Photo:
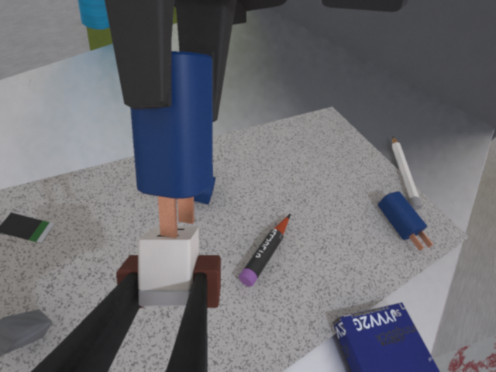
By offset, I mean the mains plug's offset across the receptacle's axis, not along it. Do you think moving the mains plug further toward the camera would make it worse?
Yes

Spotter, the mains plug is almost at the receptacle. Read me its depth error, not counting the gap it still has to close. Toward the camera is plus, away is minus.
+5 mm

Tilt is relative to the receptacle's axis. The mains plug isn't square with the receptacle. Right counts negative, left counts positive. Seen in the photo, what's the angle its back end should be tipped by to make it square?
-2.3°

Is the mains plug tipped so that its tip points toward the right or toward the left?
Its tip points toward the right.

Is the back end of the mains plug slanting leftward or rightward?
It slants leftward.

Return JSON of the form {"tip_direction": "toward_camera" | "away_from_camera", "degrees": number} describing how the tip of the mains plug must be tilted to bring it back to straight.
{"tip_direction": "toward_camera", "degrees": 14.9}

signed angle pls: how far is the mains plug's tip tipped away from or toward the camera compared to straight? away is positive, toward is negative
+14.9°

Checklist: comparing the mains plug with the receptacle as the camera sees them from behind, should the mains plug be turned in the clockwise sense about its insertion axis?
No

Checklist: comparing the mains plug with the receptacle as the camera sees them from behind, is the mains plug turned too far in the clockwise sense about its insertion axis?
Yes

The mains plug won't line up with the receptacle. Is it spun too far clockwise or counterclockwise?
It's spun 20.2° too far clockwise.

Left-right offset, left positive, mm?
-3 mm
